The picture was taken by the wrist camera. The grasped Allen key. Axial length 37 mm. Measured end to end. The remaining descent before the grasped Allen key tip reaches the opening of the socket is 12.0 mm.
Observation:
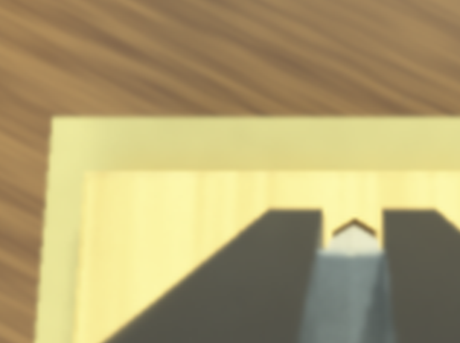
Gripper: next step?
It's lined up and straight, so push it straight in.

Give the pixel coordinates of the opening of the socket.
(354, 244)

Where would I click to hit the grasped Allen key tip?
(353, 254)

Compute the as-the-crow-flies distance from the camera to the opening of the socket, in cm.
13.6 cm

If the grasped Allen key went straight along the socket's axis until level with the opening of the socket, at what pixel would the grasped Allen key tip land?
(354, 245)

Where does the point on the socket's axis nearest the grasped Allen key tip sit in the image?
(354, 253)
